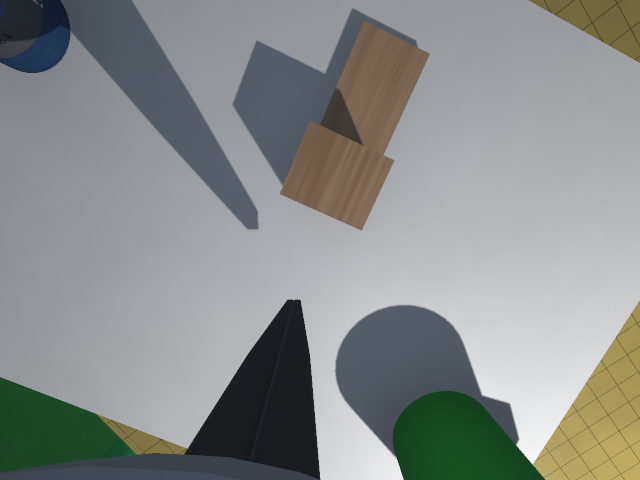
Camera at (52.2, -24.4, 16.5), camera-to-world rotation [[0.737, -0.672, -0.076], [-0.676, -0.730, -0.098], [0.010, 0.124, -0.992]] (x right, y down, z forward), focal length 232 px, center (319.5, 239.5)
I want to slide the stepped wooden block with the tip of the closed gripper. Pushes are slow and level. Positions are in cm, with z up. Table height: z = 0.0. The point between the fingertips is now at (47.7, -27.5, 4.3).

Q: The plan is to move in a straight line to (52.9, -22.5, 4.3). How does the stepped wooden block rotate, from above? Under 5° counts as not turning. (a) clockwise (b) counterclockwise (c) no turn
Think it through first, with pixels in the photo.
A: The push goes from (294, 308) to (301, 174).
In the photo, it goes mostly up.
The center of mass is at (344, 157). Projected to the push's height, it's at (350, 146).
The push's line passes left of the center of mass.
Pushing up, left of the center of mass, turns it clockwise.
Answer: a

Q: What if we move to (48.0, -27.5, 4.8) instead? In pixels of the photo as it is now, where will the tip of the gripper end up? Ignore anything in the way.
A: (297, 309)

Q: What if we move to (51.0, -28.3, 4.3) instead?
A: (348, 280)

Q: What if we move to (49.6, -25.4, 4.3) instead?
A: (294, 258)

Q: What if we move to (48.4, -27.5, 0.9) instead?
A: (306, 282)

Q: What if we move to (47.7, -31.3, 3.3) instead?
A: (339, 346)

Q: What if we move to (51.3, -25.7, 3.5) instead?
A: (321, 238)
